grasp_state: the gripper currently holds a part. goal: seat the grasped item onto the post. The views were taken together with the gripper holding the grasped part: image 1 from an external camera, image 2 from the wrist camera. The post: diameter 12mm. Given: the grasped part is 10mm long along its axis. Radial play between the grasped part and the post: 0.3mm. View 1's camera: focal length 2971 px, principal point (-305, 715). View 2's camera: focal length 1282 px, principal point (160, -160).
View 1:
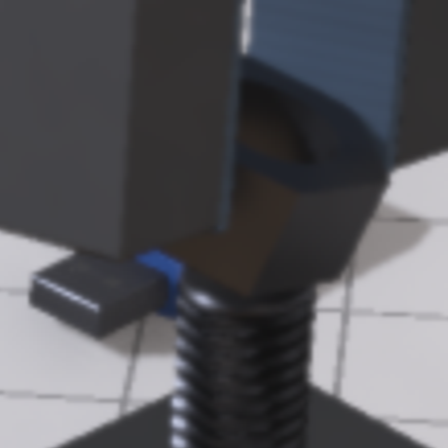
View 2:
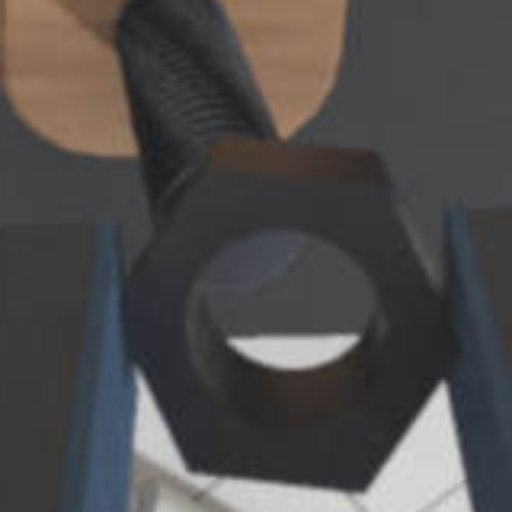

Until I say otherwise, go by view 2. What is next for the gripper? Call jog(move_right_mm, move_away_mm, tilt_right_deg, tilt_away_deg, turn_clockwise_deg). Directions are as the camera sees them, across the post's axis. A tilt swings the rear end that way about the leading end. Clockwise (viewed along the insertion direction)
jog(-2.5, -2.0, 8, 19, 0)
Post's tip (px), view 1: (248, 274)
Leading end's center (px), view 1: (217, 223)
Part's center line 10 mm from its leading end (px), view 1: (267, 121)
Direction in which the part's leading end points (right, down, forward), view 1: [-0.30, 0.72, 0.63]
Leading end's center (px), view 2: (288, 278)
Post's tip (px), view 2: (233, 224)
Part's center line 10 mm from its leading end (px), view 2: (284, 329)
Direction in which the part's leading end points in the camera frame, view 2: [0.12, 0.02, 0.99]
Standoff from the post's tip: 5.6 mm
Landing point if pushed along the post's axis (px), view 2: (272, 235)
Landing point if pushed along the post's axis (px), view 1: (214, 282)

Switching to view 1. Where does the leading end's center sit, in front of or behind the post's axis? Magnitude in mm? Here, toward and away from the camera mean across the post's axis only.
1.5 mm in front
